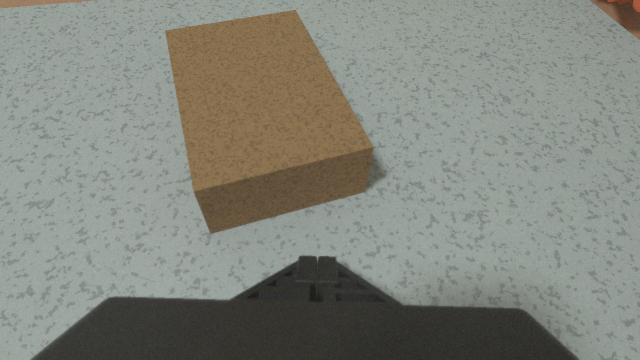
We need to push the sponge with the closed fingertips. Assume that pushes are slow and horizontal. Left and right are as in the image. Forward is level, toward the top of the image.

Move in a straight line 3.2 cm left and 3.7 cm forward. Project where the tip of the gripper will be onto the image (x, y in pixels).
[241, 189]

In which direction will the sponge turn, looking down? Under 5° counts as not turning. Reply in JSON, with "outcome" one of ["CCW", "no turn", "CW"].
{"outcome": "CW"}

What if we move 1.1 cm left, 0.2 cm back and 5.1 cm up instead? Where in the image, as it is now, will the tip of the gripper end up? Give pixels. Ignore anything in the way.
[276, 193]

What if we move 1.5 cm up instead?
[317, 253]

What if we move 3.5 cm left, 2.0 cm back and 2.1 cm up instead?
[191, 306]
